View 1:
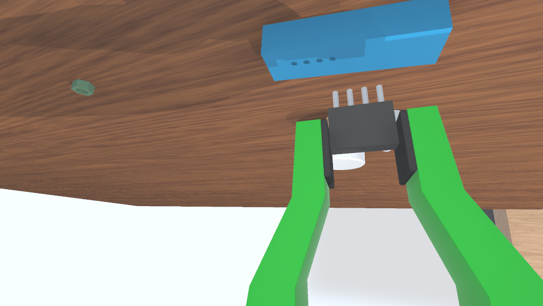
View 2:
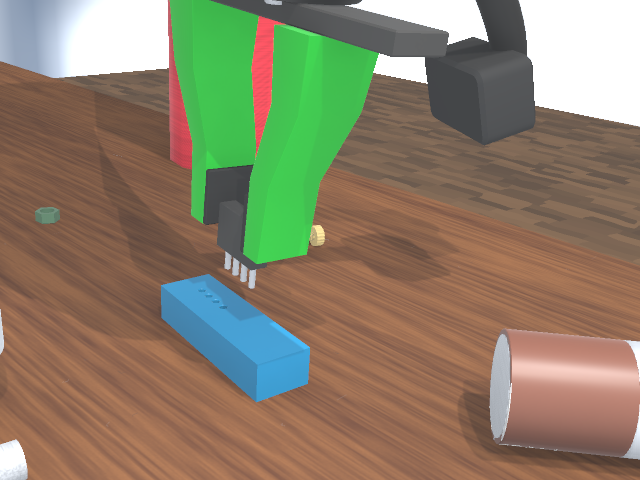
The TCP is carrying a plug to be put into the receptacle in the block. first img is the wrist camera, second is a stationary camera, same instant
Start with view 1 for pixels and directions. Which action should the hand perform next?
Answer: Tilt the plug's back end 3 degrees to the left and 2 degrees away from the viewer, pivoting on its leading end. Move the plug 16.1 mm to the left and 1.7 mm away from the viewer. Then slide it straight in.
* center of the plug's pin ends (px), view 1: (356, 89)
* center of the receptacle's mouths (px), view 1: (312, 61)
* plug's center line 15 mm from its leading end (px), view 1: (360, 127)
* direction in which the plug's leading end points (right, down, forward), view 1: [0.00, -0.94, 0.33]
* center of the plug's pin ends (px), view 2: (239, 277)
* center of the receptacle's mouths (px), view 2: (212, 298)
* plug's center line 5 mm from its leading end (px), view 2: (240, 263)
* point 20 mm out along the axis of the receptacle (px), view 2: (212, 246)
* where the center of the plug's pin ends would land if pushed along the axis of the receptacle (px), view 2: (238, 316)
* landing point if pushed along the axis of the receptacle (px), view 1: (355, 55)

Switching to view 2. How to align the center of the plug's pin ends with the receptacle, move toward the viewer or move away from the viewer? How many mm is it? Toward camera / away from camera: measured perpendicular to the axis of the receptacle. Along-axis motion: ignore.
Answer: 13.4 mm away

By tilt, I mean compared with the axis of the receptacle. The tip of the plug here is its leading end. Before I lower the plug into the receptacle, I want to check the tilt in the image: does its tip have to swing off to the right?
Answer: Yes

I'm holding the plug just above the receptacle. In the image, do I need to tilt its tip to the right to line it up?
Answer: Yes
